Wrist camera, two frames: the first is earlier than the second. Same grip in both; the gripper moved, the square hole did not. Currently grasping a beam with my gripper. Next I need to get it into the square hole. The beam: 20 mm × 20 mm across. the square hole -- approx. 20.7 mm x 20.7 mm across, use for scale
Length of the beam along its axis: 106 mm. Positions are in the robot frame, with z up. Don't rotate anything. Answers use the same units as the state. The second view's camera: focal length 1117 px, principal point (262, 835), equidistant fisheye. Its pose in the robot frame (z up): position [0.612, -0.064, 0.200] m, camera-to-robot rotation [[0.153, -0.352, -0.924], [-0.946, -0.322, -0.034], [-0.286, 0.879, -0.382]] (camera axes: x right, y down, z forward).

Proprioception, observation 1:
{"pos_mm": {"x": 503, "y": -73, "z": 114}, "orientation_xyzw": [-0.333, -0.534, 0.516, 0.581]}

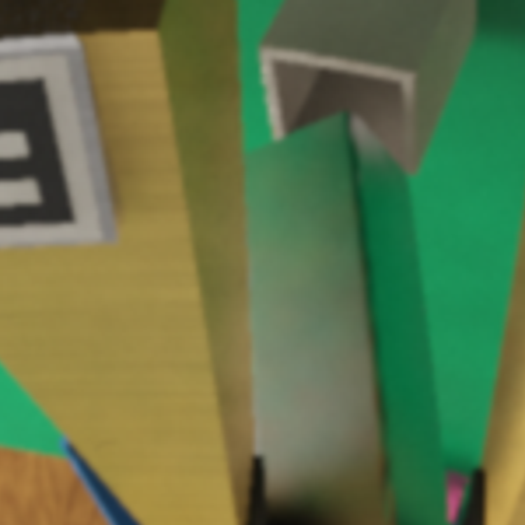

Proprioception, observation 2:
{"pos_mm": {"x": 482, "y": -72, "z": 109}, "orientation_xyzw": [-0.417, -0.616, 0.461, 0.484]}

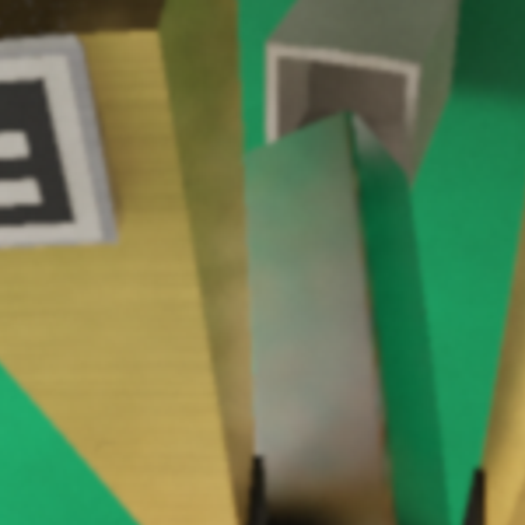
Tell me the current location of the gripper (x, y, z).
{"x": 482, "y": -72, "z": 109}

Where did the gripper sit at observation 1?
{"x": 503, "y": -73, "z": 114}
